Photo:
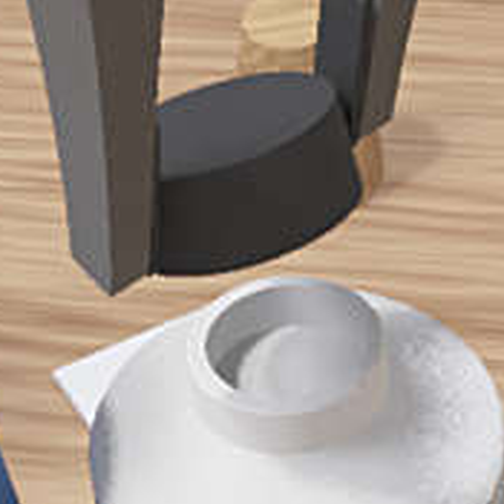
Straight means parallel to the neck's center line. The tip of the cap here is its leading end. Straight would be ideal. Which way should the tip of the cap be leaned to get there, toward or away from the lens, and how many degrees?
Away from the lens, 18.9°
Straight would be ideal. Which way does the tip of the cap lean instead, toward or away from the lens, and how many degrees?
Toward the lens, 18.9°
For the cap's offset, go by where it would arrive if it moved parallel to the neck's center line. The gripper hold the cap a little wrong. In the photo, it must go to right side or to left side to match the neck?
Right side
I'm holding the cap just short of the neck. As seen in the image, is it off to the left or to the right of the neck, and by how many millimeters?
To the left, 3.9 mm
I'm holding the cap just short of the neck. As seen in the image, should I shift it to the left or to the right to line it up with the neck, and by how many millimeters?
To the right, 3.9 mm
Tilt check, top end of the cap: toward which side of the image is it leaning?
Left
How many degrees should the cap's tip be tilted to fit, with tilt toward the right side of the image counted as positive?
-10.6°
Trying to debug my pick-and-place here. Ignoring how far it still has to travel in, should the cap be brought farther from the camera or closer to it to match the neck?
Farther
